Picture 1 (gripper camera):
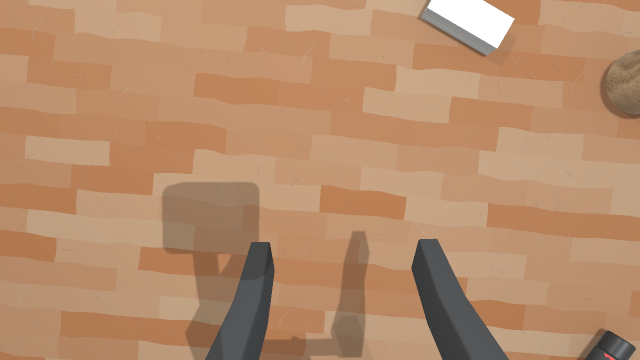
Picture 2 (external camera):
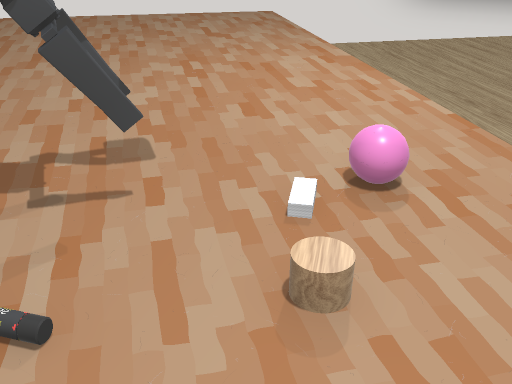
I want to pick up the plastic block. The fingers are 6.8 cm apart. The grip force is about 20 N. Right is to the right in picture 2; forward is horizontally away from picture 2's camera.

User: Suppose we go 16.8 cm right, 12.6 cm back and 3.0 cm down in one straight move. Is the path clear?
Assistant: Yes
